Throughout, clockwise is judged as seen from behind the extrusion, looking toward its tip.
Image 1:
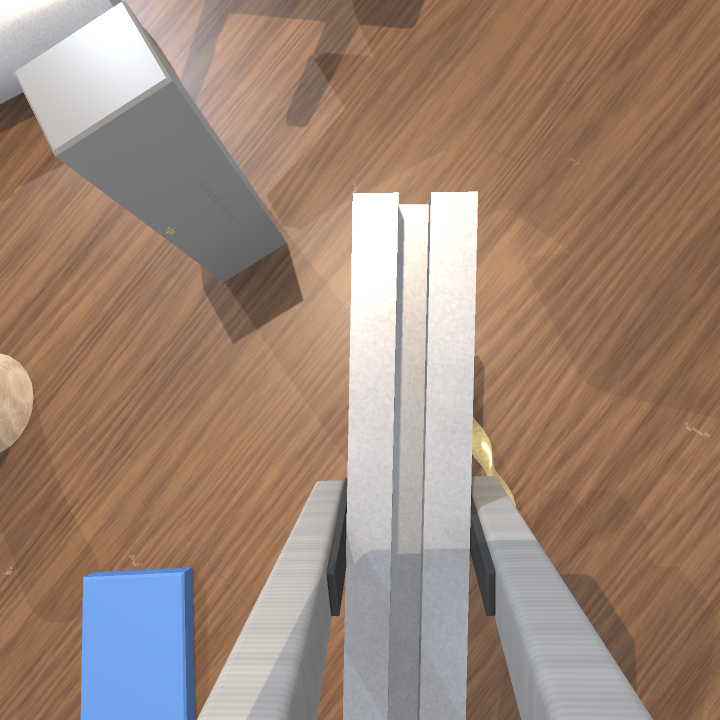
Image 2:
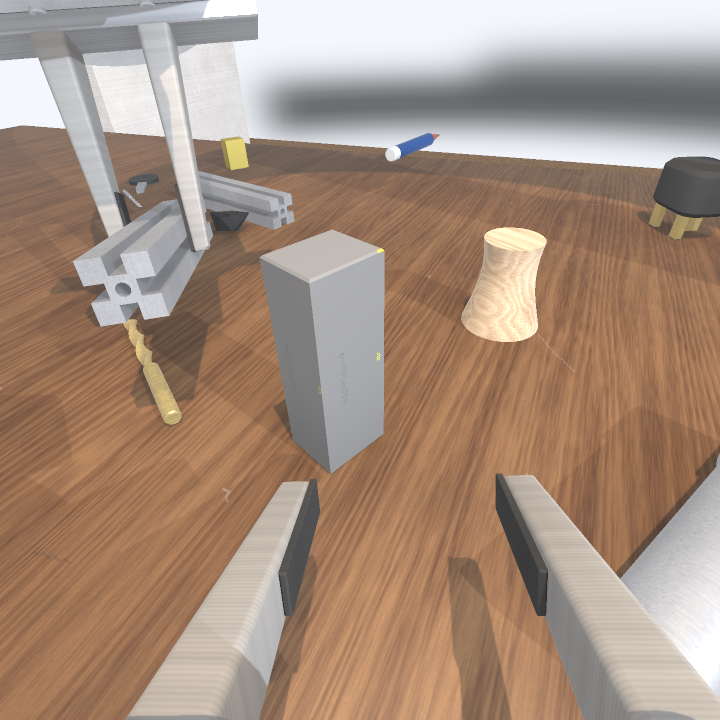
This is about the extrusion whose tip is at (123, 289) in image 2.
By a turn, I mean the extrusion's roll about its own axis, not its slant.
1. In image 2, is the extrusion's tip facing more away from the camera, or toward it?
toward

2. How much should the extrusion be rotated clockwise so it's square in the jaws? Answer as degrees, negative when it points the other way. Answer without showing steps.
0
